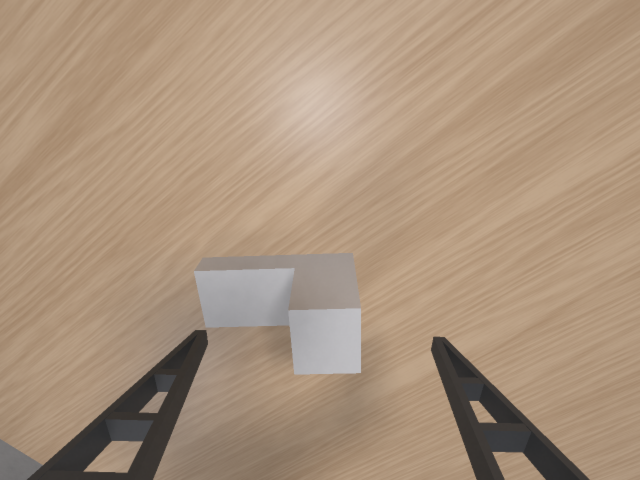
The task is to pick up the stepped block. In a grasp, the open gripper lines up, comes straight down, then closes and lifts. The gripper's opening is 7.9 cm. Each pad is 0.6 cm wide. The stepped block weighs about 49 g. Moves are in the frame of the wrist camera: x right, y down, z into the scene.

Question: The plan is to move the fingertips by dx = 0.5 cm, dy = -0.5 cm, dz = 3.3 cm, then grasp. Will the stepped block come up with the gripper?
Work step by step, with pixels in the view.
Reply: Open fingertips: (241, 306) and (420, 311)
Their height above the table: 2.0 cm
Way in: clear.
The fingers overlap it by 2.4 cm from their tips.
Width at the pads: 2.6 cm
Once gripped, the pads press on it head-on.
Weight: about 49 g
Center of mass: (299, 302), 1.2 cm horizontally from the middle of where it's gripped
The pads can hold that.
Answer: Yes.
